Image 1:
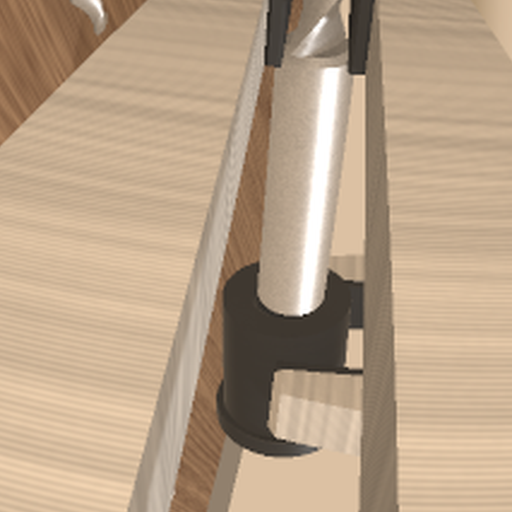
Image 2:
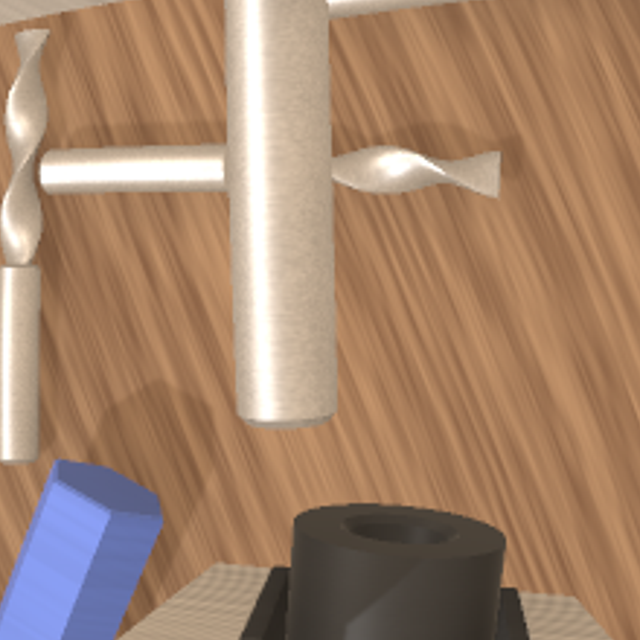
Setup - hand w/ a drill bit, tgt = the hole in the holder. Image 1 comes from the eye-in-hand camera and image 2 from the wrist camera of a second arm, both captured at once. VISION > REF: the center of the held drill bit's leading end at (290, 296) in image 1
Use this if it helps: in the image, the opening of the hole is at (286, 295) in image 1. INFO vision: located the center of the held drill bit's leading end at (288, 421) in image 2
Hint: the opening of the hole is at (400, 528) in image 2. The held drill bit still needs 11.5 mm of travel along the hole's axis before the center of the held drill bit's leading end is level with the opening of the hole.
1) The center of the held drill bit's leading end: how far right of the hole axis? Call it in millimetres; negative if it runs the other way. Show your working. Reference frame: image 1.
Leading end at (290, 296), hole at (286, 295)
Gap along the axis ≈ 11.5 mm
Pushed straight in, it lands at (288, 343)
Its miss has a component of 3.7 px right
Scale that way ≈ 5.38 px/mm
Offset = 3.7 / 5.38 = 0.7 mm
Answer: 0.7
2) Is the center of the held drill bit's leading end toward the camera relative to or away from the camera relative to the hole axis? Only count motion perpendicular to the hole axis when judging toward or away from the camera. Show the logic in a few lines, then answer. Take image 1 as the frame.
Image 1: leading end at (290, 296), hole at (286, 295)
Image 2: leading end at (288, 421), hole at (400, 528)
Let g be the gap along the axis, d the offset away from image 1's camera, and s the offset to the right in image 1
s ≈ 0.7 mm
In image 1 it looks -0.1 mm out along the axis: 0.77 g + 0.64 d = -0.1
In image 2 it looks -13.8 mm across the axis (right is positive): 1.0 d + 0.05 s = -13.8
Solving: g = 11.4 mm, d = -13.8 mm
Answer: Toward
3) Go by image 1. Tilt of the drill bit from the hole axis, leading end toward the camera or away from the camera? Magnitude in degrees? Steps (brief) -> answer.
Leading end at (290, 296)
50 mm back along its center line: (316, 50)
If it were straight, that would be at (300, 34)
The difference has a component of 13.4 px toward the camera
At about 2.63 px/mm, that's 13.4 / 2.63 = 5.1 mm
Its rear end leans asin(5.1 / 50) = 6° that way, so its leading end points away from the camera
Answer: Away, 6°
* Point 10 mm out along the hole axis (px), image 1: (288, 256)
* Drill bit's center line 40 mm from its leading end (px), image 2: (277, 68)
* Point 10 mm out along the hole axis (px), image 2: (408, 443)
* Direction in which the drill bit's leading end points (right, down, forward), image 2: [0.02, 0.97, 0.25]
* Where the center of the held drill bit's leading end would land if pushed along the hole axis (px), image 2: (281, 519)
